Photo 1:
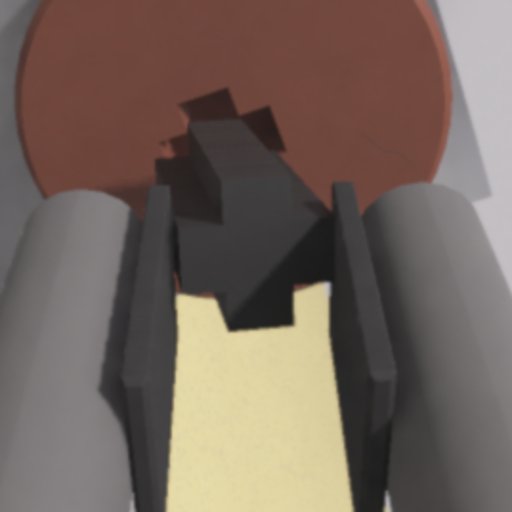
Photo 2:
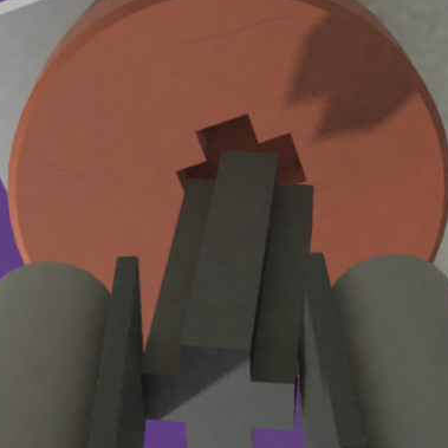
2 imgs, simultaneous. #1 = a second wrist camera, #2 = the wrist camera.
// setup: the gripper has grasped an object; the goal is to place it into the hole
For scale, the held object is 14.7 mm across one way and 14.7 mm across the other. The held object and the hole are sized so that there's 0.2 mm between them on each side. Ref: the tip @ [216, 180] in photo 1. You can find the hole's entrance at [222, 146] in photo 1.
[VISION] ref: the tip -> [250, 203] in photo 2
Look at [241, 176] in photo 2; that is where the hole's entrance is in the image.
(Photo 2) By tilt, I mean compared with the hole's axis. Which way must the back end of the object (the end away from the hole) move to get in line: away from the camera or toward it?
Toward it

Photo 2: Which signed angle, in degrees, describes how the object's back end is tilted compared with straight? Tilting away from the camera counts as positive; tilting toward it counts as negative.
+12°

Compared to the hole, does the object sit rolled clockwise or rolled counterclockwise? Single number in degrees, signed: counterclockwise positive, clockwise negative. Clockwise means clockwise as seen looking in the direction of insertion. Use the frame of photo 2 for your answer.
-19

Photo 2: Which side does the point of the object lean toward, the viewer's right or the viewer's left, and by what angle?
The viewer's right, 9°

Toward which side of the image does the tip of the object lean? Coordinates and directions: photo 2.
Right

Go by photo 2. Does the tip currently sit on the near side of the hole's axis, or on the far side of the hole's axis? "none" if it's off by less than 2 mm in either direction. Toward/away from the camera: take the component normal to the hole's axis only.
none

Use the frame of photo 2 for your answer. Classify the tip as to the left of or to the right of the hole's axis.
Right

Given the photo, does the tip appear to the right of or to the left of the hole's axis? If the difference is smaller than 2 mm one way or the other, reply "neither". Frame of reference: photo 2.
neither

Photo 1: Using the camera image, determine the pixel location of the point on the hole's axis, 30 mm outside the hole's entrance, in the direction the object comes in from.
[221, 267]

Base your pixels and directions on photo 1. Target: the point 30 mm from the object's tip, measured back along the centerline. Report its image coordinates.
[256, 251]

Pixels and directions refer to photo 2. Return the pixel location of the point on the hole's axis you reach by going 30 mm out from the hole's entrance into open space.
[252, 289]

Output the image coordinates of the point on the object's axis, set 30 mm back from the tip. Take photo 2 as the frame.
[219, 390]

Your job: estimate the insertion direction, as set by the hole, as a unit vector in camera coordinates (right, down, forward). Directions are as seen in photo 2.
[-0.02, -0.45, 0.89]

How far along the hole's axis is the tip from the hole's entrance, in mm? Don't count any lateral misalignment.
9.2 mm

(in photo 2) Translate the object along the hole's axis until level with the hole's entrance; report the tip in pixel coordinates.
[247, 174]

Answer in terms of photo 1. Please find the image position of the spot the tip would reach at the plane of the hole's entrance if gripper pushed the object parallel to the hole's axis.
[217, 148]

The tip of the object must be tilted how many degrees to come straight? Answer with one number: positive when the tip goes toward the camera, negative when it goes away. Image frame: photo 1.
+14°

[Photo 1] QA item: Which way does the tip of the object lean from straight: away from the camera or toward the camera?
The tip leans 14° away from the camera.
